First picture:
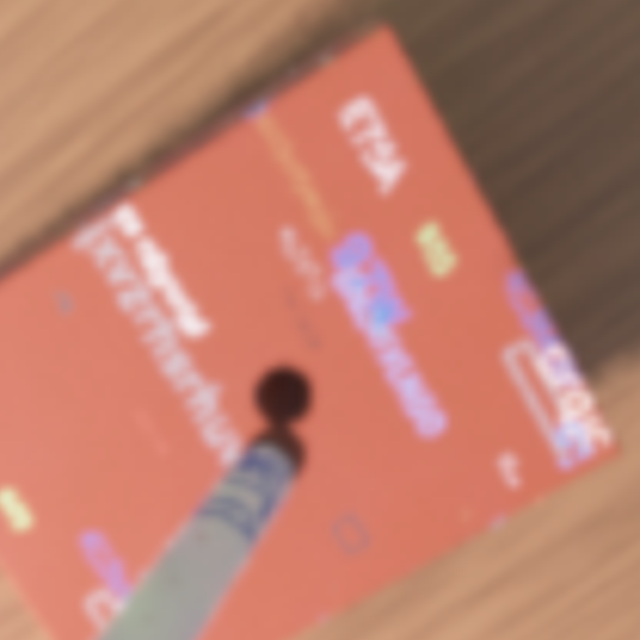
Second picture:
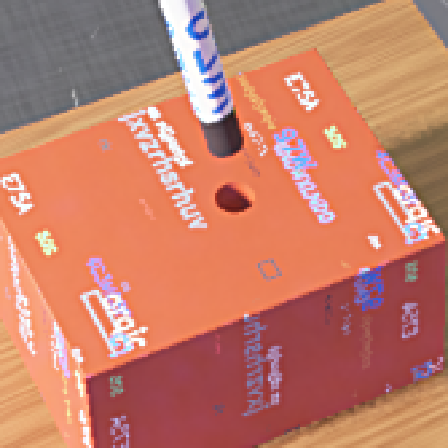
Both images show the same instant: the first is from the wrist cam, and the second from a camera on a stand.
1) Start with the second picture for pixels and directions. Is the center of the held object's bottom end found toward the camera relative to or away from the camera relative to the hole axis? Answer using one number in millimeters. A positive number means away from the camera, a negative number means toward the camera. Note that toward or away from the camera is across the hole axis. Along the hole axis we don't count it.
-3.0
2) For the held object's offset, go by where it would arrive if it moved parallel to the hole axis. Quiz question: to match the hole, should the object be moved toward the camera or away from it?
Away from it
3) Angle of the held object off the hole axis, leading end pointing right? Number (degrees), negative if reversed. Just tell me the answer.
10
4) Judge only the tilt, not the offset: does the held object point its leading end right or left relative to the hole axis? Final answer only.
Right
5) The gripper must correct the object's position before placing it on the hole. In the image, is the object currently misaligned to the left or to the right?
To the left
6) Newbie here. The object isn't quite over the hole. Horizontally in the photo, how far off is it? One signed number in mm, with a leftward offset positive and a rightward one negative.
+1.1 mm
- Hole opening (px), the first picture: (283, 396)
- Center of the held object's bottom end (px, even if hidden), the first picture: (278, 453)
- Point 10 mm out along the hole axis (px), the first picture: (283, 412)
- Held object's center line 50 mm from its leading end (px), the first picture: (195, 571)
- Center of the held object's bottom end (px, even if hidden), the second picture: (226, 147)
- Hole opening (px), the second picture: (234, 197)
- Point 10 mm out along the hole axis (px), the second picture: (233, 166)
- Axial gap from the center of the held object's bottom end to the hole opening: 19.7 mm
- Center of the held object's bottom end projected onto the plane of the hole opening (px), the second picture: (230, 208)
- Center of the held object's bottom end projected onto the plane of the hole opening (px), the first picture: (279, 418)
